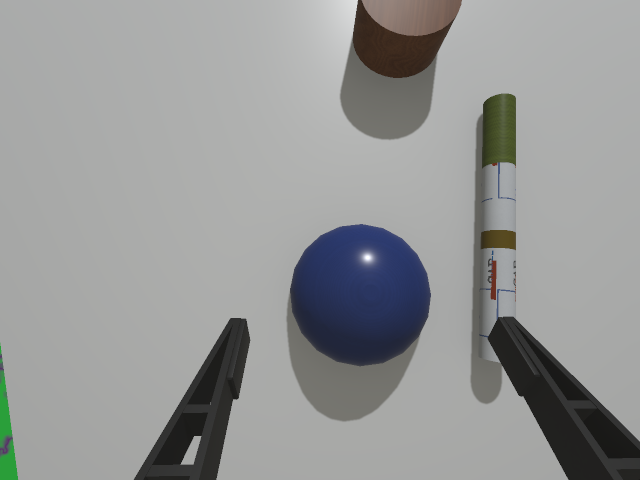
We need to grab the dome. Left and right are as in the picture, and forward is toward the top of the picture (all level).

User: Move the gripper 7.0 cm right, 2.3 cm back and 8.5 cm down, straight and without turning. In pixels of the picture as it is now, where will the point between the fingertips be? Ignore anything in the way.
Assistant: [462, 351]

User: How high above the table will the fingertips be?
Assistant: -2.5 cm

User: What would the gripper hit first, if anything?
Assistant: The dome

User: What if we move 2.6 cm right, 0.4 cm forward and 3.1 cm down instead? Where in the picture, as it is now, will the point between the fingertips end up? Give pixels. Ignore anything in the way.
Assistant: [417, 311]

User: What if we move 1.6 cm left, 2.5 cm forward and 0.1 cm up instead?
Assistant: [321, 253]

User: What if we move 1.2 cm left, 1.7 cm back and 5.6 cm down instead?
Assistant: [328, 349]

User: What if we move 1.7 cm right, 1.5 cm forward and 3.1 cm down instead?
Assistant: [396, 285]

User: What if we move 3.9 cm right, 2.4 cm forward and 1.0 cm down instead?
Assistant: [466, 259]

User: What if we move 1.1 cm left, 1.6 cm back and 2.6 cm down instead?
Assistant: [333, 361]

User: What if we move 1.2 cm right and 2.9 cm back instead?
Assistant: [411, 422]

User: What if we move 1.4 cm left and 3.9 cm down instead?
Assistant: [325, 318]
